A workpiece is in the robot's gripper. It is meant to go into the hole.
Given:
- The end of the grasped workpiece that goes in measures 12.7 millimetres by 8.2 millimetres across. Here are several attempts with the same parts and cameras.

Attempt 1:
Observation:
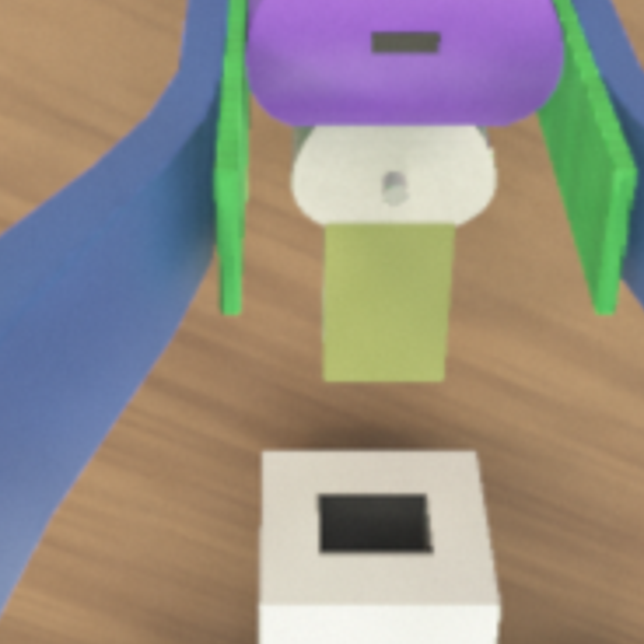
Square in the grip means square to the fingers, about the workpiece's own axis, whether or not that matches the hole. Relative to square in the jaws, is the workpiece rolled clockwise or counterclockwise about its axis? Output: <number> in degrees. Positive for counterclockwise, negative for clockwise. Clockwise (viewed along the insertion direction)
0

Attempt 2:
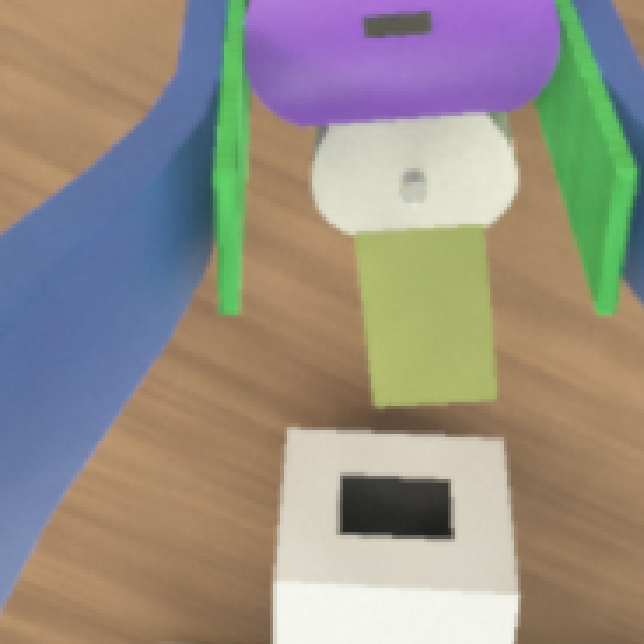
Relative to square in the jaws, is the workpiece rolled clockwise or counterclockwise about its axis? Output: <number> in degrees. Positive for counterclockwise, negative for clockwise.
-4

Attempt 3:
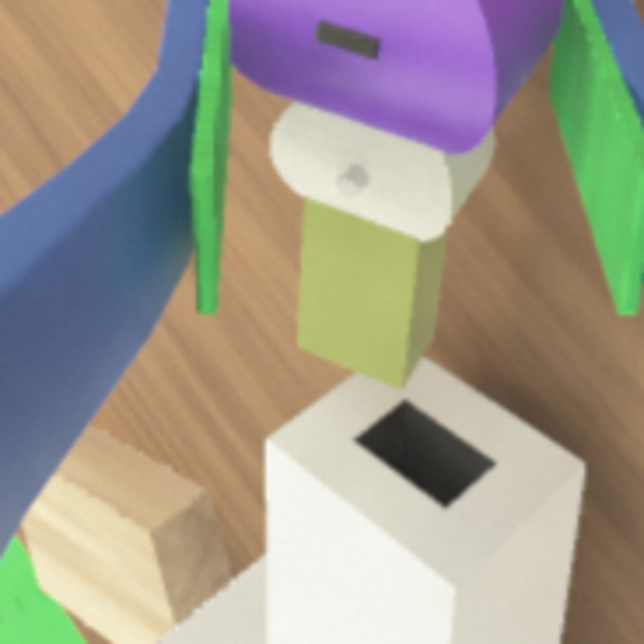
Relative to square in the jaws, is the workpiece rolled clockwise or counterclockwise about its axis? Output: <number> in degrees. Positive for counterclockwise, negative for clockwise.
-29
